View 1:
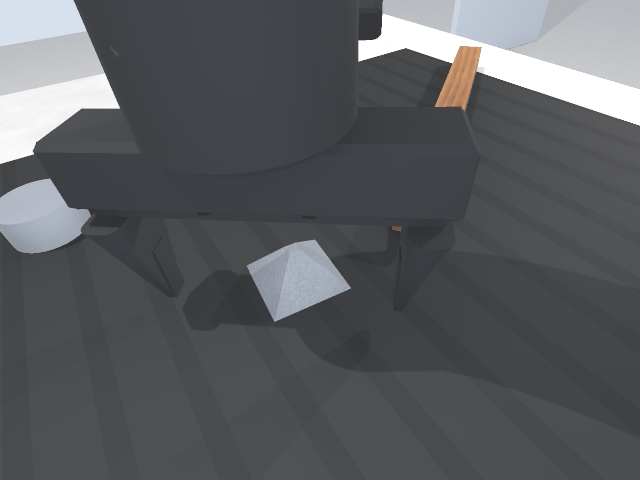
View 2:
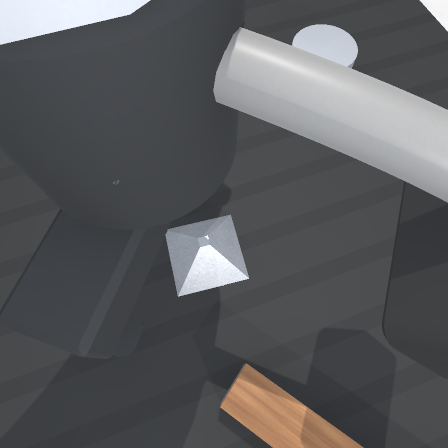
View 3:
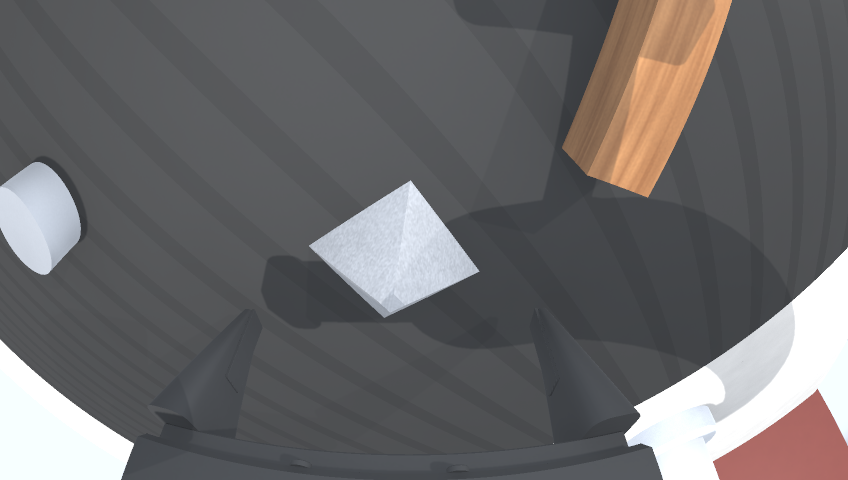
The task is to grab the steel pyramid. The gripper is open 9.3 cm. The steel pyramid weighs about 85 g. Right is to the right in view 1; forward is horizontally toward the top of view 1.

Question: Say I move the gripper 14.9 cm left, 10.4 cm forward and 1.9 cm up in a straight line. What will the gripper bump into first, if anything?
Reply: The steel pyramid
